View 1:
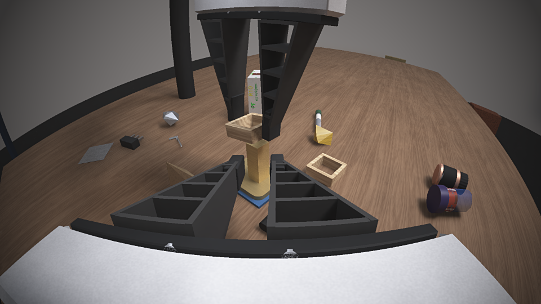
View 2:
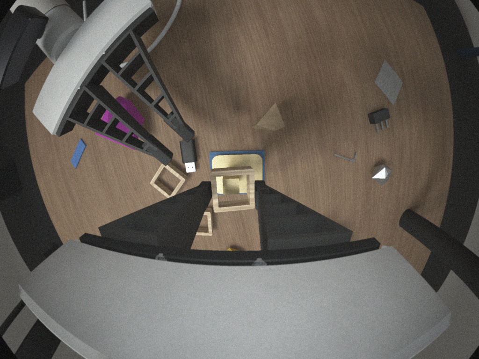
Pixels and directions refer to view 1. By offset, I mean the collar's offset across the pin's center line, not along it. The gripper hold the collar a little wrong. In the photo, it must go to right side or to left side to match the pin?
Right side
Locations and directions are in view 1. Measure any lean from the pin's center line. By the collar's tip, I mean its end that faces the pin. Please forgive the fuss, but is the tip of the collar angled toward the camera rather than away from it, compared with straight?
Yes
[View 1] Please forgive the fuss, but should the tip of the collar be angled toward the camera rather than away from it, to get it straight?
No
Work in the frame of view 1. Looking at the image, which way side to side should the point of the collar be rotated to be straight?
Left
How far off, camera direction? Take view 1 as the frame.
1.8 mm too close to the camera.
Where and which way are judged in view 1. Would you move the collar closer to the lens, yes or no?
No
